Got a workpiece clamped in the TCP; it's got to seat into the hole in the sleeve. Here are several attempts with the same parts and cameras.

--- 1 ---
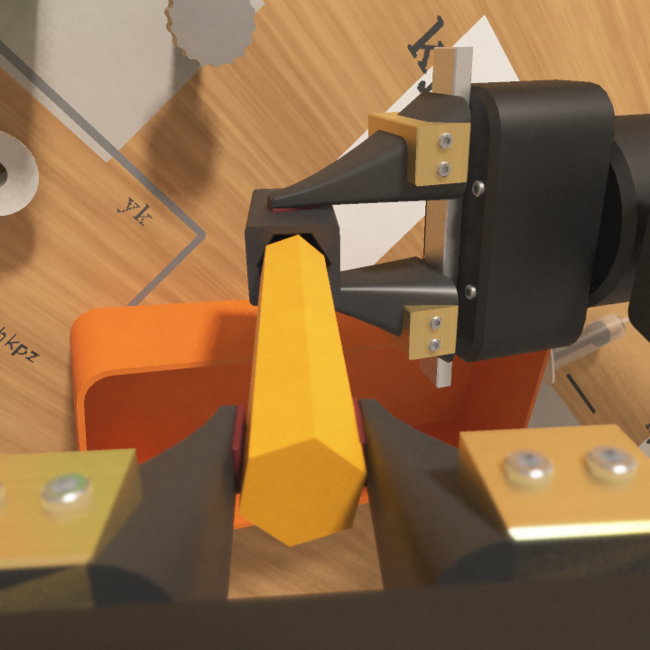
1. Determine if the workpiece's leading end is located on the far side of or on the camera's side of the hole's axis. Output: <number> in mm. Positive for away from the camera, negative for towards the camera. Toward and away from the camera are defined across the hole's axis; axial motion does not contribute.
+0.2

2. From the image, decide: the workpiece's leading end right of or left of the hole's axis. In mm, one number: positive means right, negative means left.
-0.5

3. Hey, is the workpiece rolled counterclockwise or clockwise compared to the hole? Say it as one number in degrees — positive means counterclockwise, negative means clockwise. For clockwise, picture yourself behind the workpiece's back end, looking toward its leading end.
+17

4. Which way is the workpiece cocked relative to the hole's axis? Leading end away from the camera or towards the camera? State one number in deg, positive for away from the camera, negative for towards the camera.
0
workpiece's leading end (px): (292, 266)
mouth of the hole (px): (293, 265)
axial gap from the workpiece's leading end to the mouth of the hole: 0.1 mm

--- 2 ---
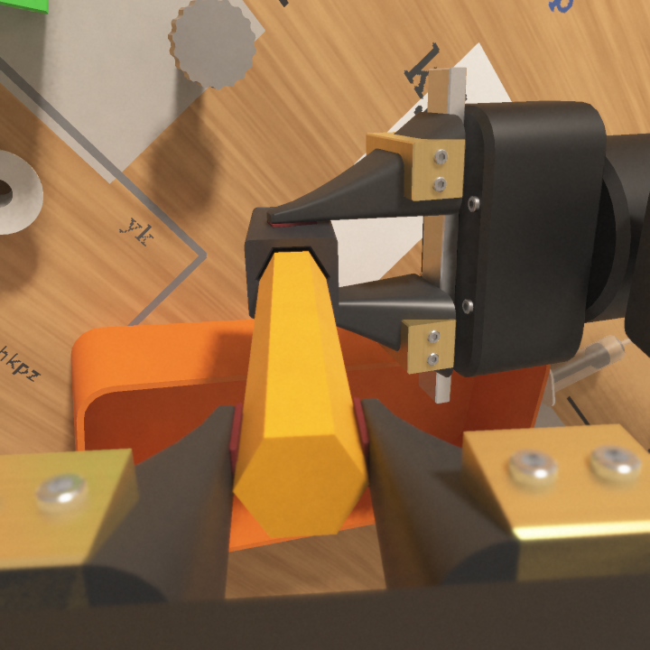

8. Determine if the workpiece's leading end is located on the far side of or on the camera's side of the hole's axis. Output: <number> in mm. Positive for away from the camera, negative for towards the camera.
0.0

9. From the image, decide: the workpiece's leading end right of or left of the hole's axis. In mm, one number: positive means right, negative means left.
0.0

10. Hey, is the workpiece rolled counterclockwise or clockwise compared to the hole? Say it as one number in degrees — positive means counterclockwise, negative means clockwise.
0

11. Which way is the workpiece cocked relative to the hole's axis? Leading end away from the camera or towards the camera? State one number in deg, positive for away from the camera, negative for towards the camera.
0
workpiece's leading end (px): (292, 280)
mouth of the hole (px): (292, 278)
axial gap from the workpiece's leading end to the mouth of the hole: 1.3 mm

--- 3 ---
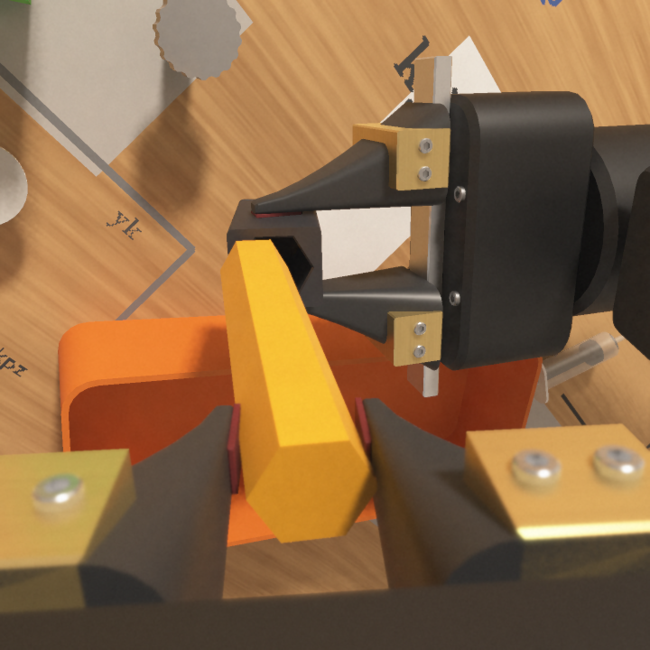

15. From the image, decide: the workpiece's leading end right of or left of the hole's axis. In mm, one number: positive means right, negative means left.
-6.2

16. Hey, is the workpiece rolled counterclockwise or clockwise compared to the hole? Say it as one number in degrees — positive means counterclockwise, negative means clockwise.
-2

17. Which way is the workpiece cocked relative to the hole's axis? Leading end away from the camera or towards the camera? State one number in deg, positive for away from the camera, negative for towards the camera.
-2
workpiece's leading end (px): (254, 268)
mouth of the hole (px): (275, 269)
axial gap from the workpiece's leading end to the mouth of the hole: 1.4 mm

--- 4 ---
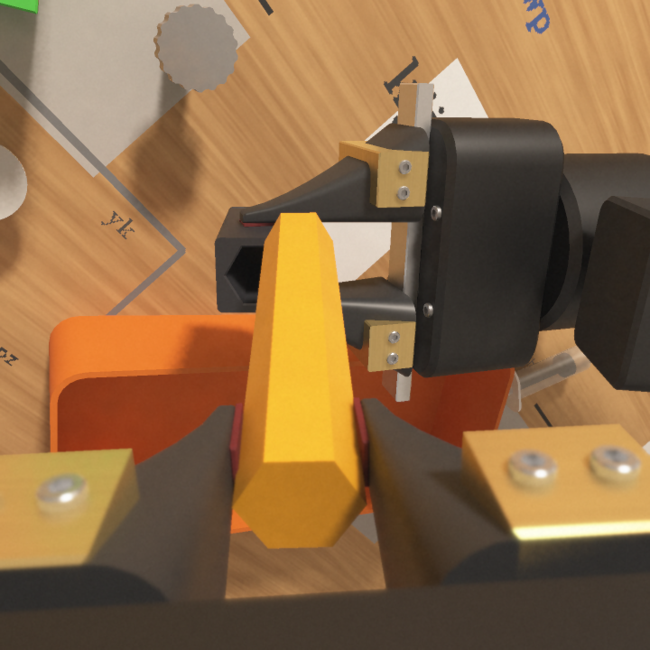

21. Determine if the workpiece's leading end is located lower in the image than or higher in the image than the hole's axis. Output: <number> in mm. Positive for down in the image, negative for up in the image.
-13.9

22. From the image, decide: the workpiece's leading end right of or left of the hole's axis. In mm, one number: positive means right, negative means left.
+12.0

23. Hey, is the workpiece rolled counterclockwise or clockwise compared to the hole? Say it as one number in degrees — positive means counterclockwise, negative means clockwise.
+1

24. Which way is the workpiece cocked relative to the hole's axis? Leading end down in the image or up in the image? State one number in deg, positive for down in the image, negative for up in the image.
-8
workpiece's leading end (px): (298, 241)
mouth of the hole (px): (259, 276)
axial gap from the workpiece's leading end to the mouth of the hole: 13.0 mm

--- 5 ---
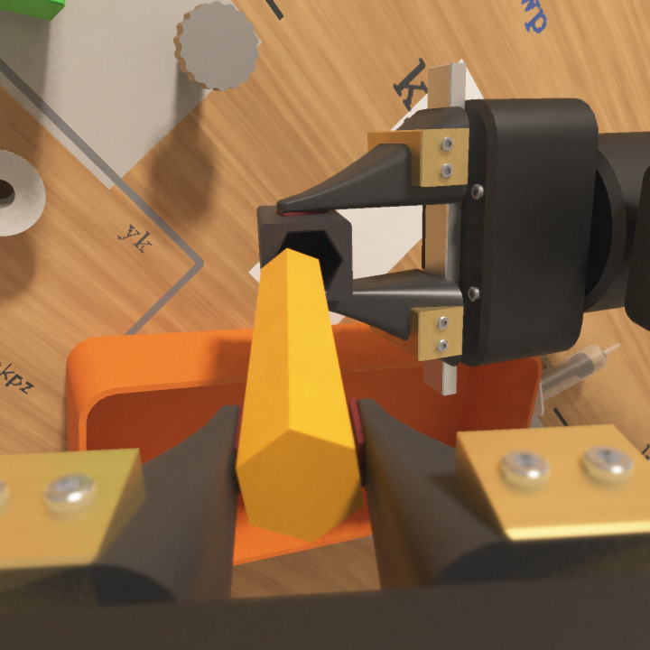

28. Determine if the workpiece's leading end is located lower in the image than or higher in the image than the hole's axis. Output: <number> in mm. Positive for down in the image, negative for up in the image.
+4.2

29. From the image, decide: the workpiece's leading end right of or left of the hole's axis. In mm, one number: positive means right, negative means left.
-4.8

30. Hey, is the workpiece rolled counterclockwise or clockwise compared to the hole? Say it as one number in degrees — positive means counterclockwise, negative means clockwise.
-23

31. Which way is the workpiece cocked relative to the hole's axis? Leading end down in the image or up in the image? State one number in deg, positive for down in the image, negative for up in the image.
-4
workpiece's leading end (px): (292, 280)
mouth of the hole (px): (307, 262)

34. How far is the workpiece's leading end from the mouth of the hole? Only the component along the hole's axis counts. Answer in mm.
Can't tell exactly when looking along the axis: probably 0 to 7 mm. A look from the side would help.

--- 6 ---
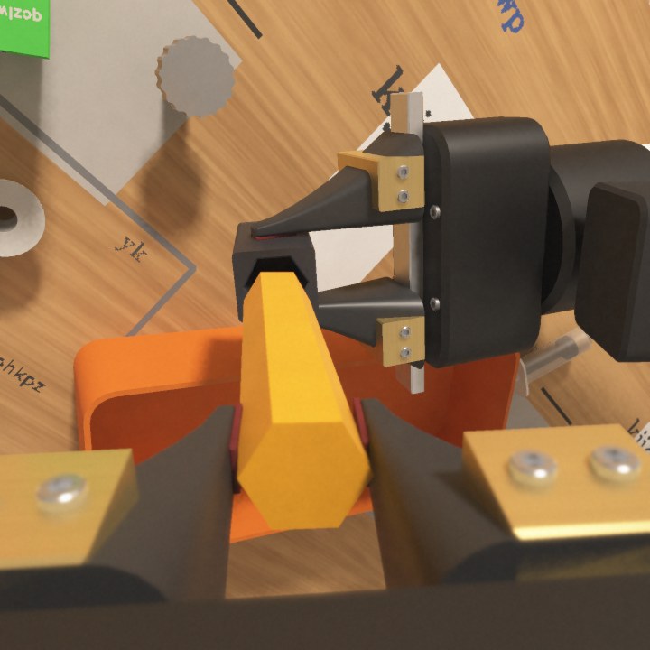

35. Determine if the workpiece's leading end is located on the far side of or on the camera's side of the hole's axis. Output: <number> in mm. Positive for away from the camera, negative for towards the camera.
-2.1

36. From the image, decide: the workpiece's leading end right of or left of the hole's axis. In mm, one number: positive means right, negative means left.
-0.1

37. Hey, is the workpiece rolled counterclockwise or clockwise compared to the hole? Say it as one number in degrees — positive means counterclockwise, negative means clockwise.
-5

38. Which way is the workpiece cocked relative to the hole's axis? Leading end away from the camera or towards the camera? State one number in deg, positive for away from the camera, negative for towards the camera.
+3
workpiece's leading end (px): (276, 300)
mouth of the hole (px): (276, 285)
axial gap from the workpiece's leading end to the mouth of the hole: 23.2 mm

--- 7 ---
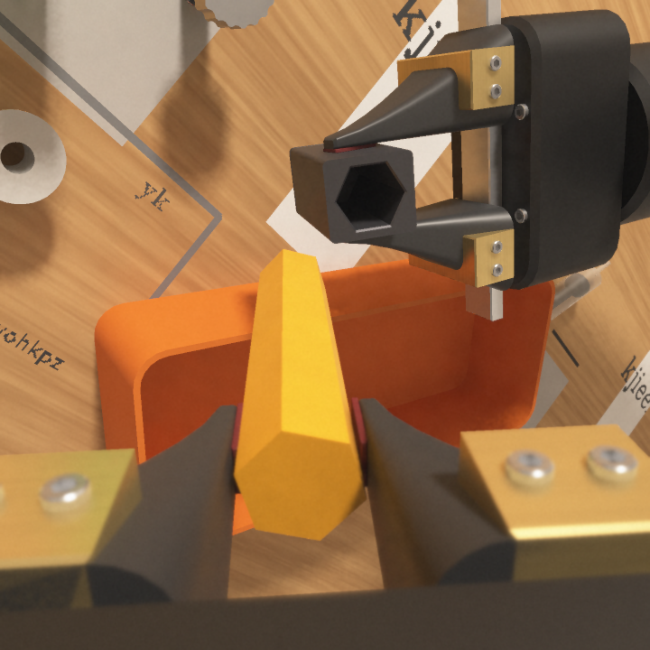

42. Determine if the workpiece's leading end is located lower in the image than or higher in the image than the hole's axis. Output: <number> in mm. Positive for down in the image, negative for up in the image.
+22.9

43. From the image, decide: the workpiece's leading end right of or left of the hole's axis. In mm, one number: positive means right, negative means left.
-24.1

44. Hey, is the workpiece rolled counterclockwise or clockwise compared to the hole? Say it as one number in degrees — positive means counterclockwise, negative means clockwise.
-20

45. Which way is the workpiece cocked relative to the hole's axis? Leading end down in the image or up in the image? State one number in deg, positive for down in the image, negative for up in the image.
-1
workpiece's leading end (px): (292, 280)
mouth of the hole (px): (371, 197)
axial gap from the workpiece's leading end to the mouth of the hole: 2.2 mm

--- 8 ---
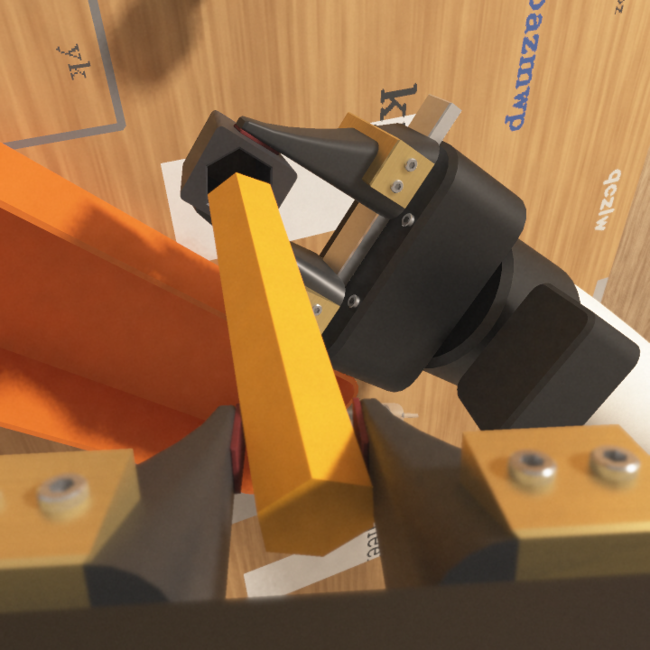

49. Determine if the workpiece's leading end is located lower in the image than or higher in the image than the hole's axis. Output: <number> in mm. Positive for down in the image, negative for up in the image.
+2.3

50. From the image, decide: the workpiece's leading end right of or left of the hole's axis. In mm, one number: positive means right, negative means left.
-0.5

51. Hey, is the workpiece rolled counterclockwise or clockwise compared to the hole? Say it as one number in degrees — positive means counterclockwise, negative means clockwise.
+10

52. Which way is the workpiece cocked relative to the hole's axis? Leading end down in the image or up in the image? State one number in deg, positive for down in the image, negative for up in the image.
-14
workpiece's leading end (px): (241, 205)
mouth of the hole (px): (239, 185)

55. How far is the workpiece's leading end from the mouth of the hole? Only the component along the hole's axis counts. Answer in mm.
Can't tell exactly when looking along the axis: probably 0 to 18 mm. A look from the side would help.
